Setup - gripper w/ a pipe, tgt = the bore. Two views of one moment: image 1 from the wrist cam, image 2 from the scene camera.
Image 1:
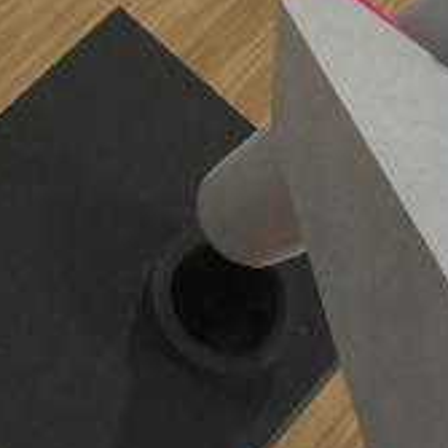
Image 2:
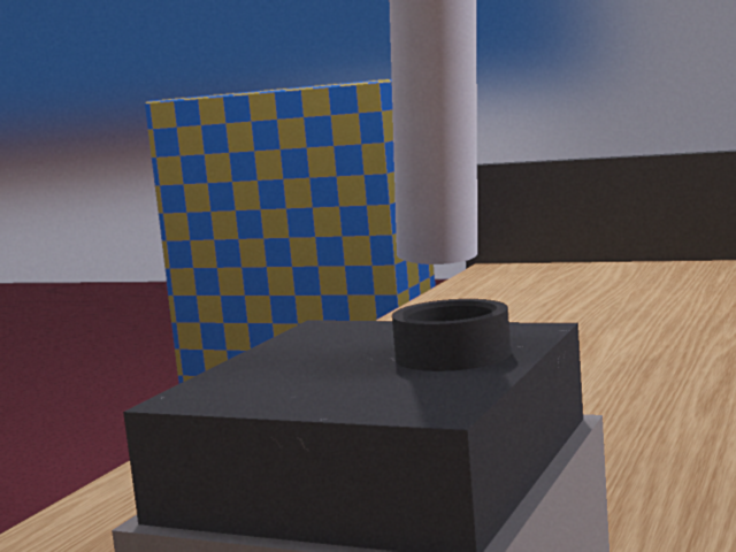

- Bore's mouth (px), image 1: (225, 295)
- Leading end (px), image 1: (251, 210)
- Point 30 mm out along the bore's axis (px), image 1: (259, 260)
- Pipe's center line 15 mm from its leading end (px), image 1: (270, 199)
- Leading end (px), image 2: (436, 253)
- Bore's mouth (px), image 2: (449, 310)
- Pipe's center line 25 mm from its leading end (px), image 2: (435, 161)
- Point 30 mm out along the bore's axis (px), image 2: (440, 195)
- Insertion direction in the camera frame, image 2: [0.09, 0.98, 0.17]
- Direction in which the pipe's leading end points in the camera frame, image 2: [0.03, 0.95, 0.30]
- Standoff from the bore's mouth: 13.1 mm
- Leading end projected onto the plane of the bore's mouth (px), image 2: (440, 300)
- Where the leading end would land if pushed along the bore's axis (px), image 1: (237, 227)
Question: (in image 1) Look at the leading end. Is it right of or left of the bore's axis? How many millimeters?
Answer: 4.5 mm right
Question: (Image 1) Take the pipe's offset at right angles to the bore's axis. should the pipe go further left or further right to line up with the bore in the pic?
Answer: further left
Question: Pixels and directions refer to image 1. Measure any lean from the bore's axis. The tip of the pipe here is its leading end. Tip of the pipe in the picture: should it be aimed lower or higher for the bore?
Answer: lower
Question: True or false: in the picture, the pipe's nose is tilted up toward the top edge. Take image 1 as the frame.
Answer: True
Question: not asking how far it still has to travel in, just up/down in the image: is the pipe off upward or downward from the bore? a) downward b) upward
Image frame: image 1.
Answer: b
